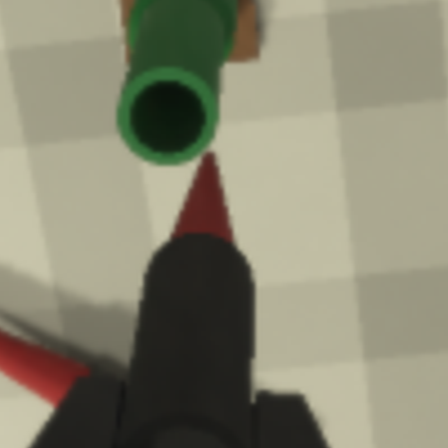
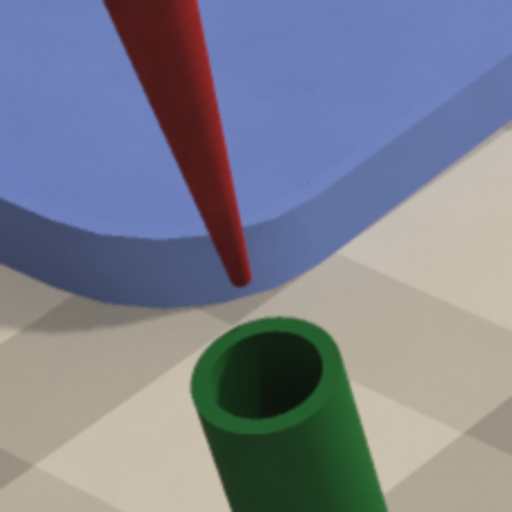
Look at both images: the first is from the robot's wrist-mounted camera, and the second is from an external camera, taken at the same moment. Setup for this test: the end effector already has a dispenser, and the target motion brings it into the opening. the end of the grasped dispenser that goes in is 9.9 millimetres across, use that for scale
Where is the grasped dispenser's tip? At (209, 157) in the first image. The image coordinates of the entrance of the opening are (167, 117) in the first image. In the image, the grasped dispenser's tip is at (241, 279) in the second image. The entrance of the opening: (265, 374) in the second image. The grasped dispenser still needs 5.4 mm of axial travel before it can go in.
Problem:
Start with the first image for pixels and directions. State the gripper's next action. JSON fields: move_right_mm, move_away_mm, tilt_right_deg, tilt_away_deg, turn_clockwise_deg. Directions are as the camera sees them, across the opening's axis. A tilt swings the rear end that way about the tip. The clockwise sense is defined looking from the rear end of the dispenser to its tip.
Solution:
{"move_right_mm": -6.3, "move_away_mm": -3.4, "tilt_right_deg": 0, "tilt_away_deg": 0, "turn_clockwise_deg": 0}
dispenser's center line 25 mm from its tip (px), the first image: (204, 213)
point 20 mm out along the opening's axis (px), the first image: (160, 157)
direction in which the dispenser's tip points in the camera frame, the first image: [0.01, -0.24, 0.97]
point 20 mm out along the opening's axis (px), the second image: (217, 225)
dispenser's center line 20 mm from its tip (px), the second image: (192, 126)
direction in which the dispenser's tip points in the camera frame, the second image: [0.21, 0.66, 0.72]
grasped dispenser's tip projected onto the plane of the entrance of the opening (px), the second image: (254, 319)
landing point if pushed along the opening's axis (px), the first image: (210, 146)
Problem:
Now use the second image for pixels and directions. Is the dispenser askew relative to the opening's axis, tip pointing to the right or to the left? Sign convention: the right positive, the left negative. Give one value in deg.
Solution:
0
